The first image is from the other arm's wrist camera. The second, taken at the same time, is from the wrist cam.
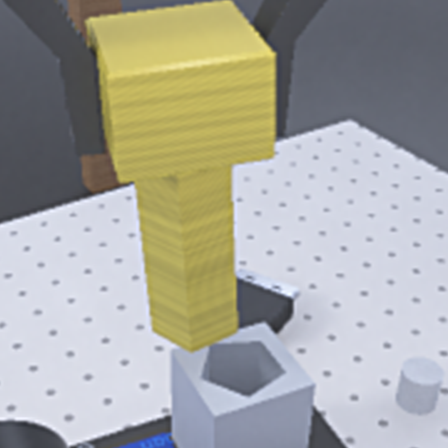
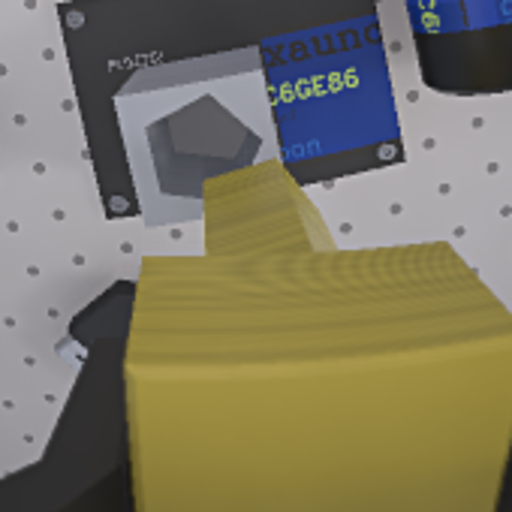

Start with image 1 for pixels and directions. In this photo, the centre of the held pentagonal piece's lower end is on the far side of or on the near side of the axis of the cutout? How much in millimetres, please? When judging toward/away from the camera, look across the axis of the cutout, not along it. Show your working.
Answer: Image 1: tip at x=195, y=323, cutout at x=241, y=366
Image 2: tip at x=255, y=214, cutout at x=202, y=152
Let g be the gap along the axis, d the offset away from image 1's camera, and s the offset to the right in image 1
s ≈ -15.3 mm
In image 1 it looks 13.0 mm out along the axis: 0.75 g + 0.66 d + 0.03 s = 13.0
In image 2 it looks 12.1 mm out along the axis: 0.29 g + 0.96 d - 0.07 s = 12.1
Solving: g = 10.7 mm, d = 8.3 mm
=> Far side, 8.3 mm
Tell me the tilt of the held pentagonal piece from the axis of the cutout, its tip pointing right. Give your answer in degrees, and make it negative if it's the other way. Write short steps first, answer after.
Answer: Tip at x=195, y=323
50 mm back along its center line: x=186, y=190
If it were straight, that would be at x=197, y=189
The difference has a component of 11.0 px left
At about 3.44 px/mm, that's 11.0 / 3.44 = 3.2 mm
Its back end leans asin(3.2 / 50) = 4° that way, so its tip points right
=> 4
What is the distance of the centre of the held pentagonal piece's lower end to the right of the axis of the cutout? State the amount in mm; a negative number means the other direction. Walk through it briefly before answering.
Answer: Tip at x=195, y=323, cutout at x=241, y=366
Gap along the axis ≈ 10.5 mm
Pushed straight in, it lands at x=195, y=347
Its miss has a component of 46.3 px left
Scale that way ≈ 3.03 px/mm
Offset = 46.3 / 3.03 = 15.3 mm
=> -15.3
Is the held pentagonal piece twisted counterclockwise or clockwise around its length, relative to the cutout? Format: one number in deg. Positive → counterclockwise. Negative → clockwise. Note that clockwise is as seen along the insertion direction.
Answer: -12
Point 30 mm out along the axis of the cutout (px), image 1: x=245, y=292
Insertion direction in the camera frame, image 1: [-0.01, 0.80, 0.60]
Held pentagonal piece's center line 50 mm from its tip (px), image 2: x=280, y=319
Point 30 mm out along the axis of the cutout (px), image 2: x=193, y=193
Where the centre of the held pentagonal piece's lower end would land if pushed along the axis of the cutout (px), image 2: x=255, y=199
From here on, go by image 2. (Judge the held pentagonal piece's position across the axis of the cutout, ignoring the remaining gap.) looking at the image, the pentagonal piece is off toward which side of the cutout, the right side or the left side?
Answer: the right side
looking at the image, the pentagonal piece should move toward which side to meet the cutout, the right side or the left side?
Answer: the left side
